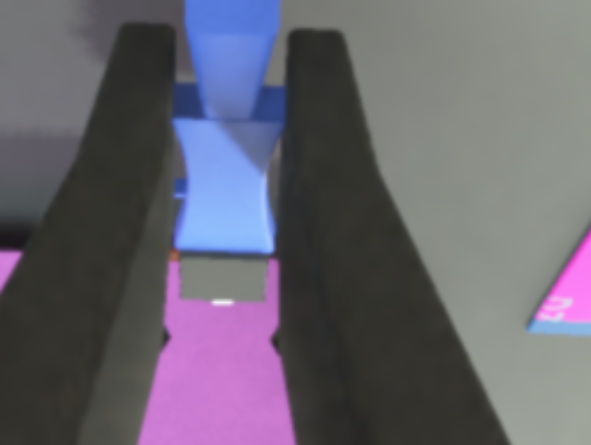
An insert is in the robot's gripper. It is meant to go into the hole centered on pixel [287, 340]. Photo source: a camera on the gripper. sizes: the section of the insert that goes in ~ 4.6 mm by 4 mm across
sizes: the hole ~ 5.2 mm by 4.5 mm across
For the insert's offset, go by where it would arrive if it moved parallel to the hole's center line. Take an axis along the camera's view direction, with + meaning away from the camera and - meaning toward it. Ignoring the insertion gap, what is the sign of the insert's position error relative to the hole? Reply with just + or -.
-

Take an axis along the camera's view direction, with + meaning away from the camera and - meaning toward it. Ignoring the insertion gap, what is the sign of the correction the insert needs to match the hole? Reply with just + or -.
+

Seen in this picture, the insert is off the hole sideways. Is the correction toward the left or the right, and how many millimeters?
Toward the right, 8.6 mm

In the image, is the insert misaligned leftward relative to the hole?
Yes

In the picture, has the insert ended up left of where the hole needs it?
Yes
